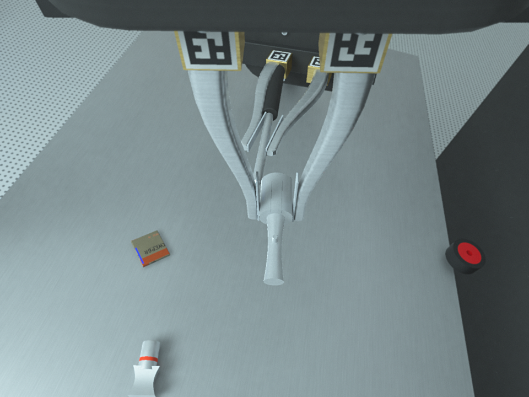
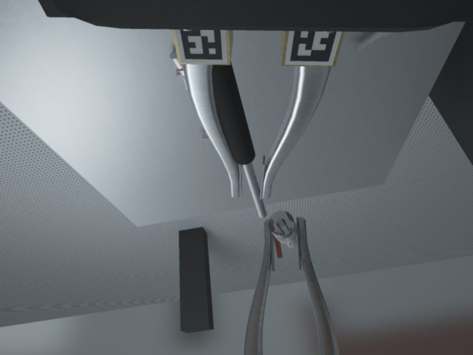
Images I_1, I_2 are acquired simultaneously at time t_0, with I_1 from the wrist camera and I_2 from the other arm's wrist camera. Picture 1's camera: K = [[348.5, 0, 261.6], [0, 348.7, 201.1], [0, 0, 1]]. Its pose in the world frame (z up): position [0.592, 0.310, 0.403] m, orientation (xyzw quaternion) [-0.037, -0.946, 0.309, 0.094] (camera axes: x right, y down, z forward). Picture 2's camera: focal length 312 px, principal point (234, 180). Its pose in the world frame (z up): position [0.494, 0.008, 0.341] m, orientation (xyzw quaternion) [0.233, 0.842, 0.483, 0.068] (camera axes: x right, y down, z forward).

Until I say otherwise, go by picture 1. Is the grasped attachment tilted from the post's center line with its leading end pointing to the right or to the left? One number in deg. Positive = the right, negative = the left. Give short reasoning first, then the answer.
Leading end at (277, 181)
50 mm back along its center line: (274, 269)
If it were straight, that would be at (265, 261)
The difference has a component of 10.0 px to the right
At about 2.19 px/mm, that's 10.0 / 2.19 = 4.6 mm
Its tail end leans asin(4.6 / 50) = 5° that way, so its leading end points to the left
Final answer: -5

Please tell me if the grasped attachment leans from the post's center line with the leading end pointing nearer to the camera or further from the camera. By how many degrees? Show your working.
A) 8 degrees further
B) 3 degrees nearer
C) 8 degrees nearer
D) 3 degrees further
If it were straight, the grasped attachment would be seen about 46° from end-on
It's seen about 54° from end-on
Its tail end leans 54 - 46 = 8° further from the camera, so its leading end points nearer to the camera
Final answer: C

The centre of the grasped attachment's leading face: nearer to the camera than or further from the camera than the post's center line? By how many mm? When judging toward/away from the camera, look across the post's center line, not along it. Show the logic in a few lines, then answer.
Picture 1: leading end at (277, 181), post at (256, 184)
Picture 2: leading end at (280, 222), post at (262, 215)
Let g be the gap along the axis, d the offset away from picture 1's camera, and s the offset to the right in picture 1
s ≈ 11.0 mm
In picture 1 it looks -3.6 mm out along the axis: 0.73 g + 0.68 d - 0.03 s = -3.6
In picture 2 it looks 8.1 mm out along the axis: 0.46 g - 0.87 d + 0.16 s = 8.1
Solving: g = 1.5 mm, d = -6.5 mm
Final answer: Nearer, 6.5 mm

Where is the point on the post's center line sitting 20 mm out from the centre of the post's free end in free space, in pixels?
(250, 212)

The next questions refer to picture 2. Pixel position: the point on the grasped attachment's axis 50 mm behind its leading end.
(291, 240)

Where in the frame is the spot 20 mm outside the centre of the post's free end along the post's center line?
(266, 227)

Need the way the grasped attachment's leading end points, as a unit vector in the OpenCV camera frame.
[-0.29, -0.40, -0.87]

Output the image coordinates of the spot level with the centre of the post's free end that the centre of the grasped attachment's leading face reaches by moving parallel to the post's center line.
(280, 221)

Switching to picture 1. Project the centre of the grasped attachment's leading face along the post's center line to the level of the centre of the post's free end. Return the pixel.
(277, 179)

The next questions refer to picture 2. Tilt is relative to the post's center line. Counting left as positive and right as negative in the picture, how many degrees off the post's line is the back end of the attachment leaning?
-6°

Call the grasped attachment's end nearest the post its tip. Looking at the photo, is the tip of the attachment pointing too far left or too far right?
It's pointing too far left.
